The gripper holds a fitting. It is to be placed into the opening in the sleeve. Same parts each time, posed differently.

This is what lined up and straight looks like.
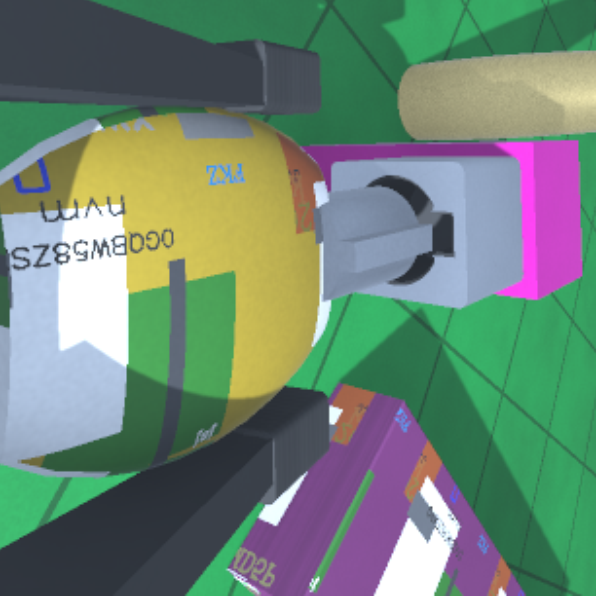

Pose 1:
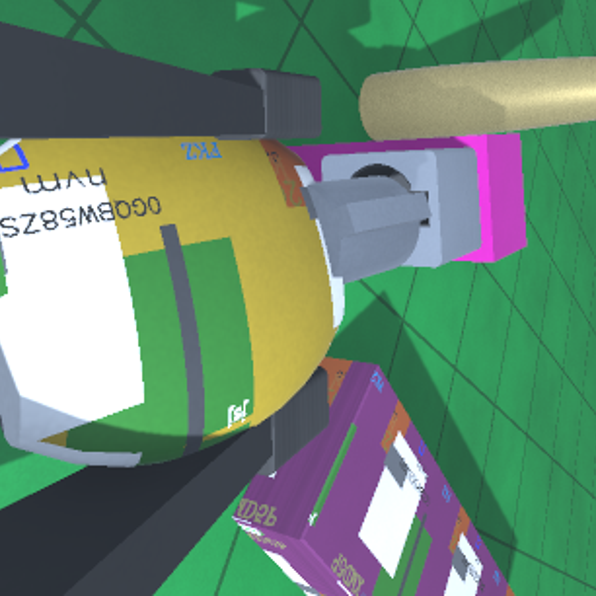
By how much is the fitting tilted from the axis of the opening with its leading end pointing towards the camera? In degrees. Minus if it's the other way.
6

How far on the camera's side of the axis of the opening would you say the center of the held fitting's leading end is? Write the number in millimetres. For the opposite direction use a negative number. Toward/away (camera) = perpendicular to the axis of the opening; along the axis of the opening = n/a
16

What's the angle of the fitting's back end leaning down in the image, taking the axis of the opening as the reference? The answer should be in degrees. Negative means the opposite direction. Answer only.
-2

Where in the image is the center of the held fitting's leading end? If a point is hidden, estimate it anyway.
(382, 222)

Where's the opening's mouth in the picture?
(378, 208)

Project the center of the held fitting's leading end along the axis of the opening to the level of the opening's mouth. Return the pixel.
(442, 206)

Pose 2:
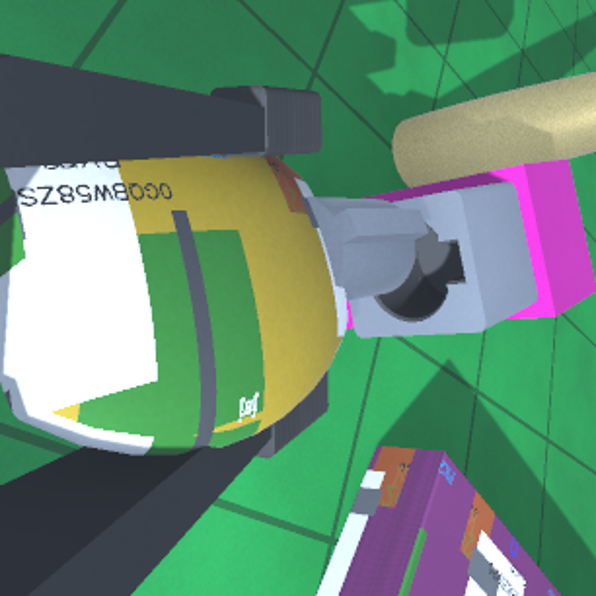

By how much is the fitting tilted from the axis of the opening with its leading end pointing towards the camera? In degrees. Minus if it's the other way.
-5

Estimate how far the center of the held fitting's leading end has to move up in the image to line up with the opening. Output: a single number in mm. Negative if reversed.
-5

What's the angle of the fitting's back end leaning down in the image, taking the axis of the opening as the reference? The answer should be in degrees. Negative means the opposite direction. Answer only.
-5

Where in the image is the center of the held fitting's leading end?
(378, 246)

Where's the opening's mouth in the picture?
(404, 267)

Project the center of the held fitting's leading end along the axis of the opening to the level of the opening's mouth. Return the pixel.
(402, 240)

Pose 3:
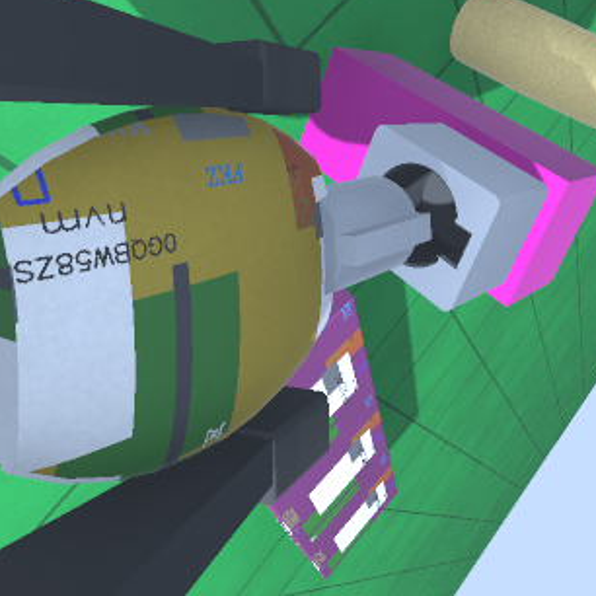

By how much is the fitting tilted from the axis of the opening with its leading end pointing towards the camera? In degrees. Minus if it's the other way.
0

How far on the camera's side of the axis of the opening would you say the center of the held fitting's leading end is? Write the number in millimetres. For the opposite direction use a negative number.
0

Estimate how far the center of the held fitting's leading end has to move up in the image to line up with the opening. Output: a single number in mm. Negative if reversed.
0

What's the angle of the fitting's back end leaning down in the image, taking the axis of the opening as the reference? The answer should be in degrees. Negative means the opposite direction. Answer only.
2

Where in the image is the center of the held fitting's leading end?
(380, 222)

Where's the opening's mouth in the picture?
(412, 215)

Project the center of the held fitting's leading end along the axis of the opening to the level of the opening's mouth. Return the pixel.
(412, 214)

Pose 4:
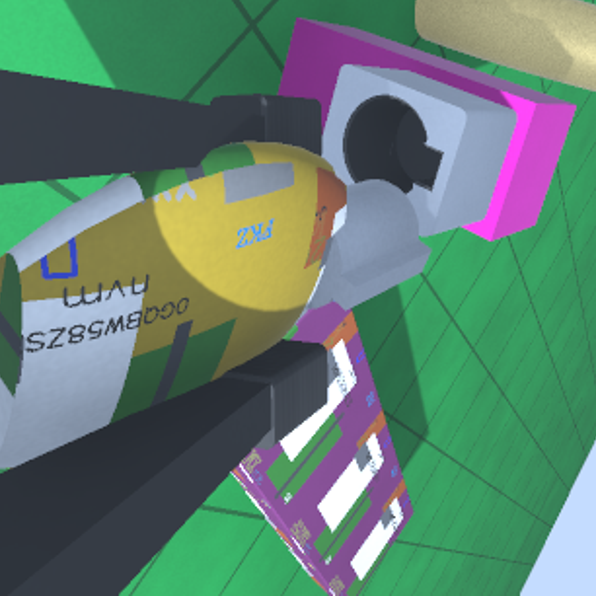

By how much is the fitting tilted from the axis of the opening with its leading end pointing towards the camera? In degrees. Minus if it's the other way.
2

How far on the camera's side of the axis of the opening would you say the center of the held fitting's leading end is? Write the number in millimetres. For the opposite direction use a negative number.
2

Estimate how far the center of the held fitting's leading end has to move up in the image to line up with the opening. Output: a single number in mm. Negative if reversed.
14

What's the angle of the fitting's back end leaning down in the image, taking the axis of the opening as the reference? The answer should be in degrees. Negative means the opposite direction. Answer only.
5

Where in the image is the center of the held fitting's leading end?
(382, 224)

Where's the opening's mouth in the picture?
(383, 147)

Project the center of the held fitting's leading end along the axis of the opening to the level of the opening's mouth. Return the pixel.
(403, 219)
